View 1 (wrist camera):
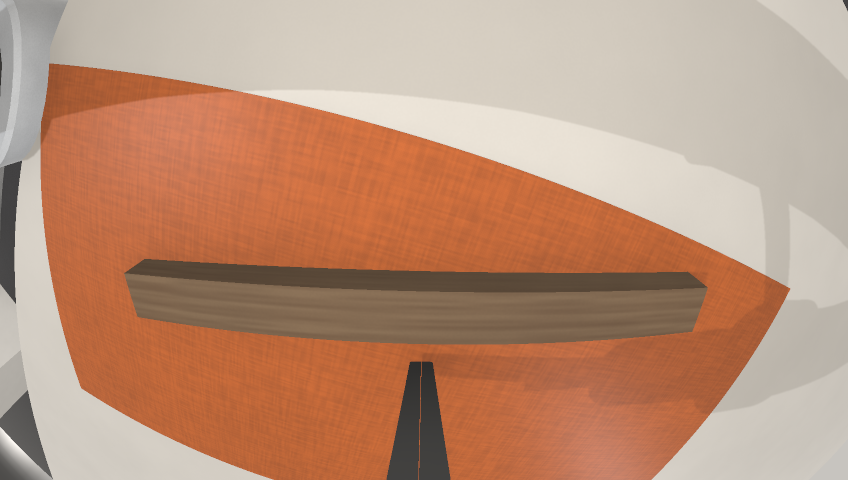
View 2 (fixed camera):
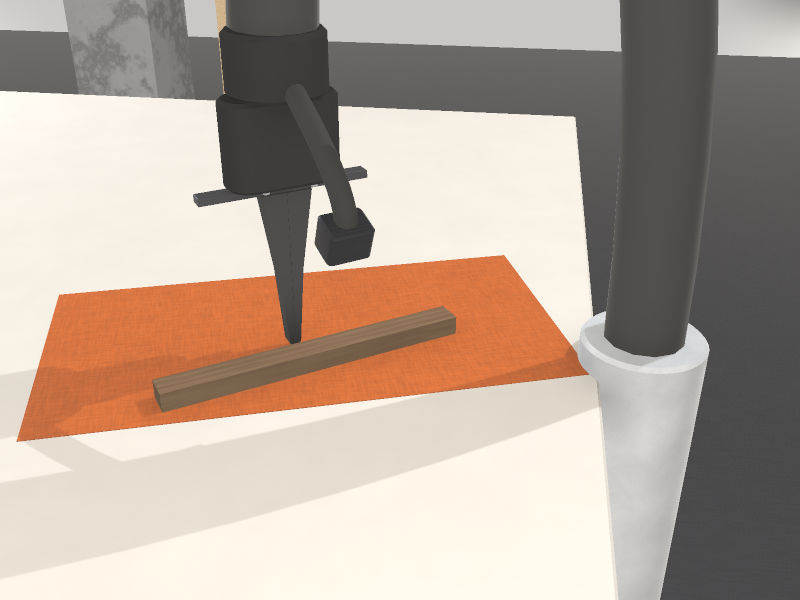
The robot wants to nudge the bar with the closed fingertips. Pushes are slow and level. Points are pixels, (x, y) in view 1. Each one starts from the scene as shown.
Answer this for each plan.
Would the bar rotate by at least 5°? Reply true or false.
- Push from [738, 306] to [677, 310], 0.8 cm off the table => false
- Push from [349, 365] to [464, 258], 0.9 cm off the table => false
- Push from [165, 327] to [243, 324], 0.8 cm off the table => false
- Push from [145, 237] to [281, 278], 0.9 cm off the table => false
